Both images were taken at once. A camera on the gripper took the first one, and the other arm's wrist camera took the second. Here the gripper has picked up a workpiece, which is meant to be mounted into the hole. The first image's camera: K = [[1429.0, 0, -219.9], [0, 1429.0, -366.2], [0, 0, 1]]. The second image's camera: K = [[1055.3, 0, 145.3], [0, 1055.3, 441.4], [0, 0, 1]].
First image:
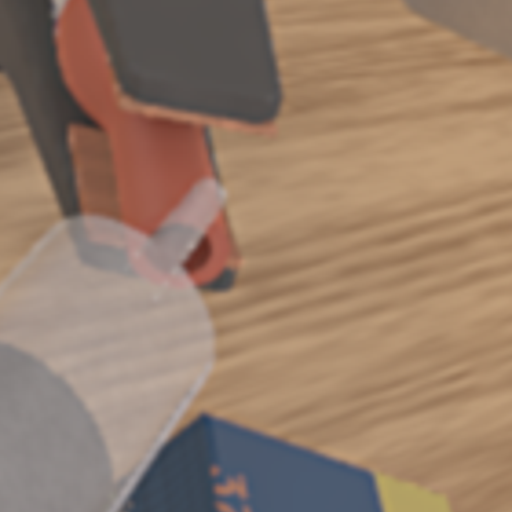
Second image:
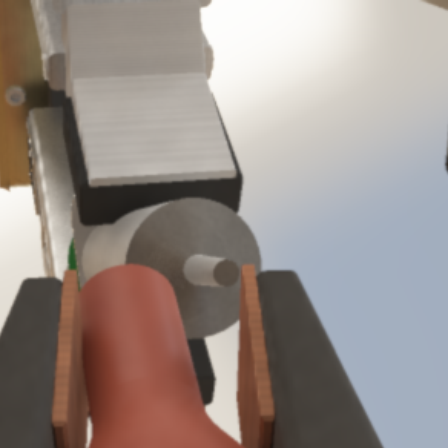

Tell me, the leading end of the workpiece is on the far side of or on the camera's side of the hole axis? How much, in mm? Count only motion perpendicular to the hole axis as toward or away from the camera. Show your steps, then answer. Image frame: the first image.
The first image: tip at [212, 191], hole at [178, 249]
The second image: tip at [226, 273], hole at [125, 306]
Let g be the gap along the axis, d the offset away from the first image's camera, and s the offset to the right in the first image
s ≈ 4.6 mm
In the first image it looks -5.0 mm out along the axis: 0.69 g + 0.72 d - 0.01 s = -5.0
In the second image it looks 11.4 mm across the axis (right is positive): -0.87 d + 0.49 s = 11.4
Solving: g = 3.8 mm, d = -10.5 mm
So: 10.5 mm to the camera's side
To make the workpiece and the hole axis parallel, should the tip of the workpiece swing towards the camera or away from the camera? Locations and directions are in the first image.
Towards
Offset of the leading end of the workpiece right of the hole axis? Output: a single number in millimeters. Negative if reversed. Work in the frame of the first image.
4.6
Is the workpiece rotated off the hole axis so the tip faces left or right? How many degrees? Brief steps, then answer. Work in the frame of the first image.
Tip at [212, 191]
30 mm back along its center line: [66, 377]
If it were straight, that would be at [273, 455]
The difference has a component of 189.8 px left
At about 12.2 px/mm, that's 189.8 / 12.2 = 15.6 mm
Its back end leans asin(15.6 / 30) = 31° that way, so its tip points right
So: 31 degrees right
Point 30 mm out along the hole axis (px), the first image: [228, 510]
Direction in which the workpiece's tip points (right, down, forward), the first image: [0.64, -0.24, 0.73]
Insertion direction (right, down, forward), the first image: [0.11, -0.35, 0.93]
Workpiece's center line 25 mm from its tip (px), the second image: [186, 268]
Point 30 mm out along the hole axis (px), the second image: [97, 163]
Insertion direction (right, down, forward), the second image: [0.13, 0.69, -0.71]
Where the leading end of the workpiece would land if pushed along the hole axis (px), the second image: [232, 293]
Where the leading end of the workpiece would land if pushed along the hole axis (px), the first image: [206, 165]
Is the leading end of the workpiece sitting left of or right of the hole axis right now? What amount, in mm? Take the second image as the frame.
11.2 mm right
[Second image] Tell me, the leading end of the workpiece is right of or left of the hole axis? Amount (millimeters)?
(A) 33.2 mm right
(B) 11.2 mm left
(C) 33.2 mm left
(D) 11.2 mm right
D
